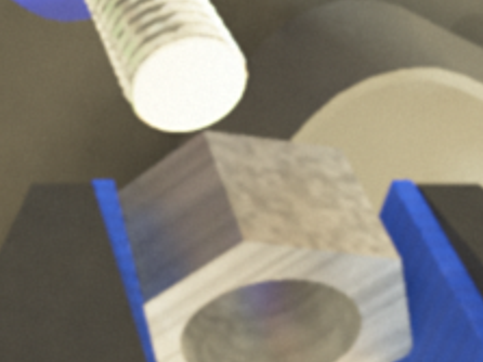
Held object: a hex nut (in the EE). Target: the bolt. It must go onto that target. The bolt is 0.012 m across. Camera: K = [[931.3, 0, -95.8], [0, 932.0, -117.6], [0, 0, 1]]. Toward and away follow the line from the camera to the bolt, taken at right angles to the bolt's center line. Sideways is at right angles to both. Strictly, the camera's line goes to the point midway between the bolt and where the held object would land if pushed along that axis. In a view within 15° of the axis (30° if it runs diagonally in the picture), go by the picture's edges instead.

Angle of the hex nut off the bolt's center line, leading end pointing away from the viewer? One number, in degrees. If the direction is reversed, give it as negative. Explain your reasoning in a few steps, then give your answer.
If it were straight, the hex nut would be seen about 51° from end-on
It's seen about 53° from end-on
Its tail end leans 53 - 51 = 2° away from the viewer, so its leading end points toward the viewer
=> -2

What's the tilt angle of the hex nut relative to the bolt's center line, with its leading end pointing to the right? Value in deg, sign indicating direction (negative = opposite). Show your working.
Leading end at (228, 219)
10 mm back along its center line: (268, 333)
If it were straight, that would be at (279, 325)
The difference has a component of 13.1 px to the left
At about 13.97 px/mm, that's 13.1 / 13.97 = 0.9 mm
Its tail end leans asin(0.9 / 10) = 5° that way, so its leading end points to the right
=> +5

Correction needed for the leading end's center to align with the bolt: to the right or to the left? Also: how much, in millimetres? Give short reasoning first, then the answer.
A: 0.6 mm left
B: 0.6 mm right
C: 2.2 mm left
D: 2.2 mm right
Leading end at (228, 219), bolt at (188, 87)
Gap along the axis ≈ 16.9 mm
Pushed straight on, it lands at (163, 86)
Its miss has a component of 22.4 px to the left
Scale that way ≈ 10.32 px/mm
Offset = 22.4 / 10.32 = 2.2 mm
=> D

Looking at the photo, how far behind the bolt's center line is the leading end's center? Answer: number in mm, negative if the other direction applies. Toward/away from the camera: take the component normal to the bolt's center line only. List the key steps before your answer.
Leading end at (228, 219), bolt at (188, 87)
Gap along the axis ≈ 16.9 mm
Pushed straight on, it lands at (163, 86)
Its miss has a component of 10.8 px toward the viewer
Scale that way ≈ 7.8 px/mm
Offset = 10.8 / 7.8 = 1.4 mm
=> -1.4

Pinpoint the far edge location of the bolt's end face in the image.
(208, 126)

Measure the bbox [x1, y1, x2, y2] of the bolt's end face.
[131, 39, 246, 132]

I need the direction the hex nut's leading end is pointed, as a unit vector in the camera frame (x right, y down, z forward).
[0.00, -0.52, 0.86]

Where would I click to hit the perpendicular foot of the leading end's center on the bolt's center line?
(258, 219)
